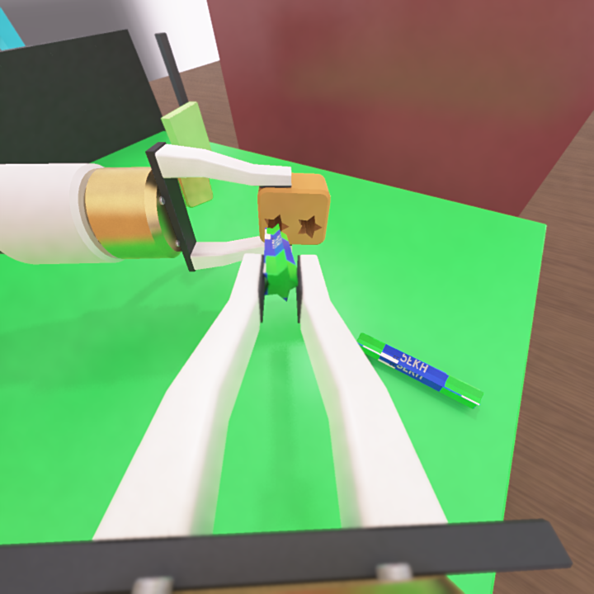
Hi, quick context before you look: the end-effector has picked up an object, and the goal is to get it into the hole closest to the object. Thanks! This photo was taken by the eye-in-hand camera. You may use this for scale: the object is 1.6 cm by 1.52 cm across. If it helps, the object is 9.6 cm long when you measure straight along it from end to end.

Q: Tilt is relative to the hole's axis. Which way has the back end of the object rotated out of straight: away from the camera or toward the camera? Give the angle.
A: Toward the camera, 19°

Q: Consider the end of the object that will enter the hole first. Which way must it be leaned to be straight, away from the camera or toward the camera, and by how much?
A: Toward the camera, 19°

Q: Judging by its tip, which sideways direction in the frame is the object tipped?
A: Left
